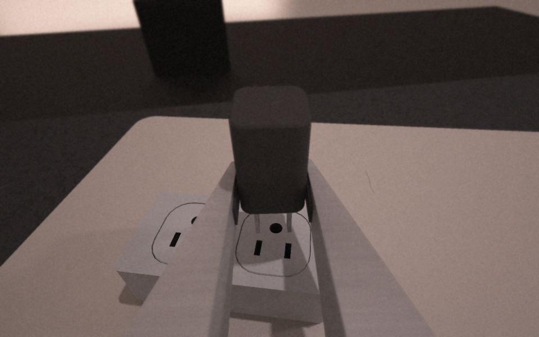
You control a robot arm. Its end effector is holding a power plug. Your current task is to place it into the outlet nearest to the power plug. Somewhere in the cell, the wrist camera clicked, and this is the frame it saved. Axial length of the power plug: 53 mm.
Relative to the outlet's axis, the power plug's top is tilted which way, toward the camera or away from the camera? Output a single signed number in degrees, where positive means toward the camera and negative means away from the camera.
0
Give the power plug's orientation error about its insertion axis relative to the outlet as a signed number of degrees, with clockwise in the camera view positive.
-9°
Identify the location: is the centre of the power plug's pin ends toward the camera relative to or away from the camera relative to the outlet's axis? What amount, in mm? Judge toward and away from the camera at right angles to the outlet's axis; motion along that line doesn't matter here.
away, 3.8 mm
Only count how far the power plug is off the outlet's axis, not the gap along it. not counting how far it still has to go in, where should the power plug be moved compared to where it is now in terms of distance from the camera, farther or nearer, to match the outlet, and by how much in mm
nearer, 3.8 mm
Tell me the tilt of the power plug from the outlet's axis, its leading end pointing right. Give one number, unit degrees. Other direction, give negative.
0
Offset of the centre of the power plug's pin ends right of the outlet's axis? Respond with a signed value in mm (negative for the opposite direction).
-0.3
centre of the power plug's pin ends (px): (273, 217)
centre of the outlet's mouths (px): (274, 239)
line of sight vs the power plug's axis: 39 deg
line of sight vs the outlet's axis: 35 deg
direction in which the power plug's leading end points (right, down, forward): [0.02, 0.76, 0.65]
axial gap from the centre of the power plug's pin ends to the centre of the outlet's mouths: 10.2 mm
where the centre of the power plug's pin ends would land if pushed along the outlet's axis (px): (273, 231)
